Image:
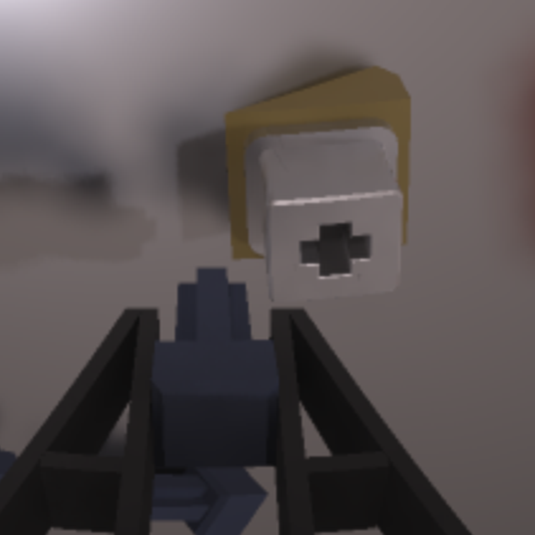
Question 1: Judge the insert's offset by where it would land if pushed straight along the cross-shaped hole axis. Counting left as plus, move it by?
-14.9 mm
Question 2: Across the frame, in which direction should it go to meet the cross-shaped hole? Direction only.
right
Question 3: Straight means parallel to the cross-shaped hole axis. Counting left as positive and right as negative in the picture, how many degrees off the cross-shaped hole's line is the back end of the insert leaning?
-2°
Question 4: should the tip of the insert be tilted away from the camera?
no
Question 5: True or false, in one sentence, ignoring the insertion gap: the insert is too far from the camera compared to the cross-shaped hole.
True, it is too far from the camera.
